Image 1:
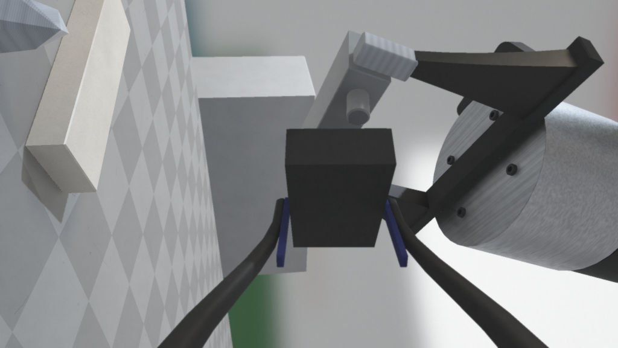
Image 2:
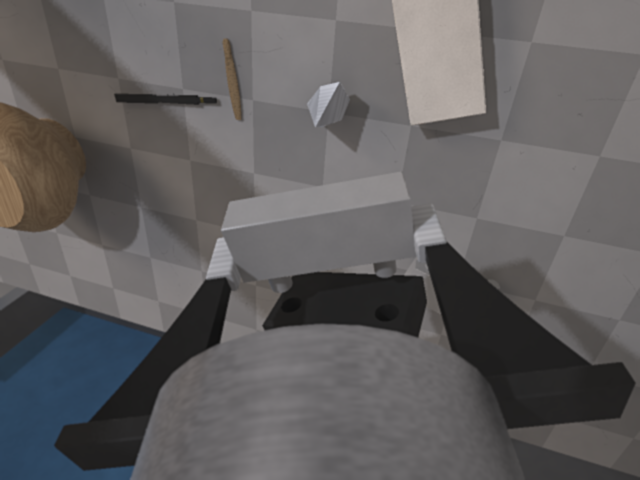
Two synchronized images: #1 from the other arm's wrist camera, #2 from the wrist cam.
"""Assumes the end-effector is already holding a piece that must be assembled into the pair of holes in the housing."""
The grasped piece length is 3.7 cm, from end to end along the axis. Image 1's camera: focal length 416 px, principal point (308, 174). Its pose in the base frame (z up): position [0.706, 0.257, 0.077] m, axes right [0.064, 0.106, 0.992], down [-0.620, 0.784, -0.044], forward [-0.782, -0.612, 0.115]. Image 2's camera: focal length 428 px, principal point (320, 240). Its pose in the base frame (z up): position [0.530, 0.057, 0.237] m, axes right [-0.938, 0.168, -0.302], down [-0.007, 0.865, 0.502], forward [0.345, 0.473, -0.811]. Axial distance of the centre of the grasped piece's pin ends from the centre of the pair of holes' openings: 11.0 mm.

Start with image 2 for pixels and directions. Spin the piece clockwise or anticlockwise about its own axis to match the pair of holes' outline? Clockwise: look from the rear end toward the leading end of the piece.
Clockwise
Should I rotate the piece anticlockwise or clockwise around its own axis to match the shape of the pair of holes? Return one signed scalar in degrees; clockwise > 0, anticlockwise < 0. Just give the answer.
20.3
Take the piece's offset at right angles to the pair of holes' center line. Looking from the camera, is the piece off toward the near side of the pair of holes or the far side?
Far side
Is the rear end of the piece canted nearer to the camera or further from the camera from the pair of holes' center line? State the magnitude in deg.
5.2 deg nearer
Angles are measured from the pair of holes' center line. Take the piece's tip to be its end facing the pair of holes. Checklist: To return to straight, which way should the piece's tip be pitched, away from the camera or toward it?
The tip should be pitched 5.2° toward the camera.
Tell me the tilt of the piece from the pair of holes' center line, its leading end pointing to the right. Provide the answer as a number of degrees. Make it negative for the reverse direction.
-2.4
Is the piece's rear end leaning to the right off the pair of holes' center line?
Yes
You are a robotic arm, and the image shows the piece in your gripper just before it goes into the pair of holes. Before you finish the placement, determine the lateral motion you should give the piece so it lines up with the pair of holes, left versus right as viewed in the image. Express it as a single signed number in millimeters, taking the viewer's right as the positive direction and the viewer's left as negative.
-2.3 mm
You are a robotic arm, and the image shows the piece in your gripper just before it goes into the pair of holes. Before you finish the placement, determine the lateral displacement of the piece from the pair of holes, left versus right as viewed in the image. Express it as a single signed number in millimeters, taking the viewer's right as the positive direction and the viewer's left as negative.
+2.3 mm
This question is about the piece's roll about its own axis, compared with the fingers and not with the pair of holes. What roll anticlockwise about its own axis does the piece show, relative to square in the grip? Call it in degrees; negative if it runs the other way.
0.0
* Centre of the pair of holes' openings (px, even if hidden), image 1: (350, 176)
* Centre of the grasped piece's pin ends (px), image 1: (336, 153)
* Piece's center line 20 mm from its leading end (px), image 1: (337, 118)
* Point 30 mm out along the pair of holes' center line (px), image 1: (347, 118)
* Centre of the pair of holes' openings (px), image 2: (336, 308)
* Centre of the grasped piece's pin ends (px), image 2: (333, 278)
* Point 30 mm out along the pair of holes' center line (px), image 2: (316, 247)
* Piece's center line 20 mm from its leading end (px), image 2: (323, 239)
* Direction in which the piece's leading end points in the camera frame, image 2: [0.20, 0.77, 0.61]
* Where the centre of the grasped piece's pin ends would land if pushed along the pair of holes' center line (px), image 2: (339, 299)
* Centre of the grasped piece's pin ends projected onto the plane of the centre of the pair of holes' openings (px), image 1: (337, 175)
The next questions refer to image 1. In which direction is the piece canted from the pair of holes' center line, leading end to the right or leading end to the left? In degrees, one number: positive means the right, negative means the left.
-2.8
